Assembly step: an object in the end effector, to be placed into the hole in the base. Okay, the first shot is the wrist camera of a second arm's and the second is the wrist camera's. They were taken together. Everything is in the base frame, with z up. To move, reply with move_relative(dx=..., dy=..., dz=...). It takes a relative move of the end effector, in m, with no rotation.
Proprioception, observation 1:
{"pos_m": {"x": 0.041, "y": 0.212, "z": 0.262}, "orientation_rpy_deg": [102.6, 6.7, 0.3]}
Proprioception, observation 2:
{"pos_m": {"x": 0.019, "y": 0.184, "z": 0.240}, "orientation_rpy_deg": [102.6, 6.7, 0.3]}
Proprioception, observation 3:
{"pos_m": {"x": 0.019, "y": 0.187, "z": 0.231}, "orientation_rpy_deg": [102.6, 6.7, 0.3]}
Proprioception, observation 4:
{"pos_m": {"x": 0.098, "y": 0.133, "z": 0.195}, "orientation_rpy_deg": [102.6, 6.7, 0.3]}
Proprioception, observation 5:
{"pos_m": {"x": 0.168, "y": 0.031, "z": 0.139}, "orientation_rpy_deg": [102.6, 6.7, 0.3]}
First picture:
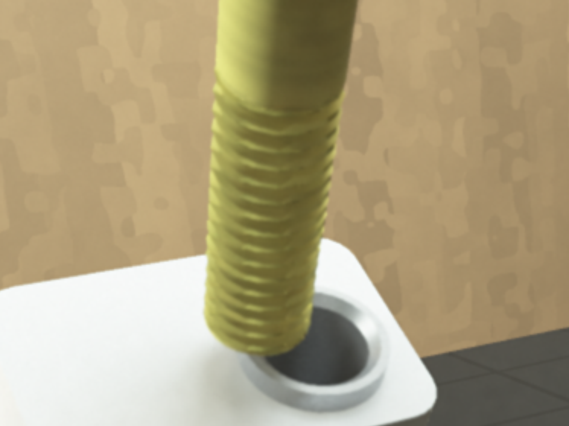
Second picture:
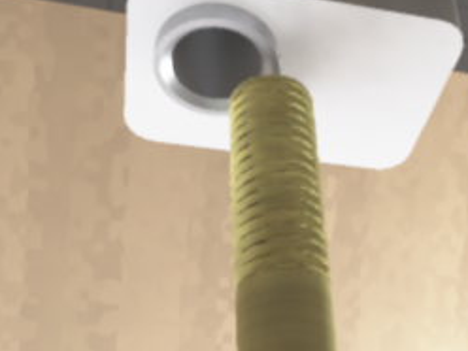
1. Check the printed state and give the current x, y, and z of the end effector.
{"x": 0.168, "y": 0.031, "z": 0.139}
